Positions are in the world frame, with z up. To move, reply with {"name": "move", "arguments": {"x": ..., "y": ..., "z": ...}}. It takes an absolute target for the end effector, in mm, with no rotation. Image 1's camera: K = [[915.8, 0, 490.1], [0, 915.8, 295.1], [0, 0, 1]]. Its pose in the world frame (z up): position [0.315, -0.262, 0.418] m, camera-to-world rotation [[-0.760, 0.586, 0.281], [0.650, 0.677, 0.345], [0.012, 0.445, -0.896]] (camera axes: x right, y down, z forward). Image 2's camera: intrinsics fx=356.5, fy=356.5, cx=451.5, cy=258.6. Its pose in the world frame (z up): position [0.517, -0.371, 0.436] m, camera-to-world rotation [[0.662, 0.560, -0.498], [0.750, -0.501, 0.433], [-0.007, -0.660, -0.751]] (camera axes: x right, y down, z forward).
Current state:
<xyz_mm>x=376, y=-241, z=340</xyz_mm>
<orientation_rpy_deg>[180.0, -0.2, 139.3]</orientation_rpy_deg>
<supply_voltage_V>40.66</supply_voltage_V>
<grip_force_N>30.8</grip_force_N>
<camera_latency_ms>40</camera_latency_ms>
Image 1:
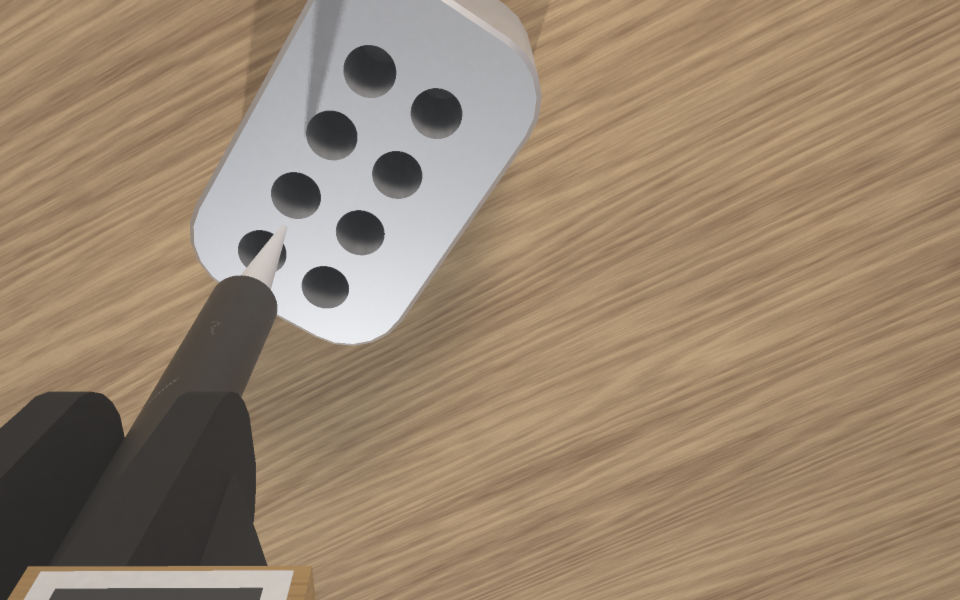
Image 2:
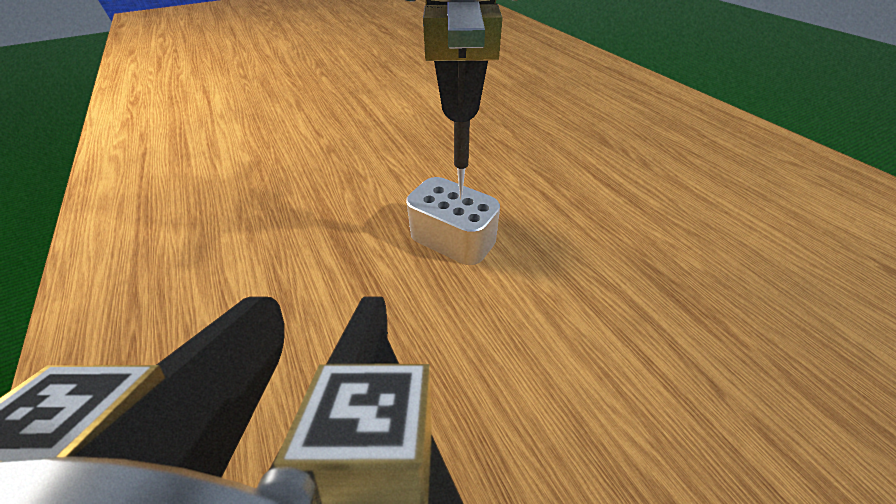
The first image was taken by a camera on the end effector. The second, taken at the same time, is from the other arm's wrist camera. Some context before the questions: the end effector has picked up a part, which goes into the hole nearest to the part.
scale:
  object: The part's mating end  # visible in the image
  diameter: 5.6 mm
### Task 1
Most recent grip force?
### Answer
30.8 N

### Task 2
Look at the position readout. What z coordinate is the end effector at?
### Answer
340

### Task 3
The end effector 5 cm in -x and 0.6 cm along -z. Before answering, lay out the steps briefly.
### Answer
Now at x=376, y=-241, z=340
Move by x=-50, y=0, z=-6
x: 376 - 50 = 326
y: -241 + 0 = -241
z: 340 - 6 = 334
Final answer: {"name": "move", "arguments": {"x": 326, "y": -241, "z": 334}}
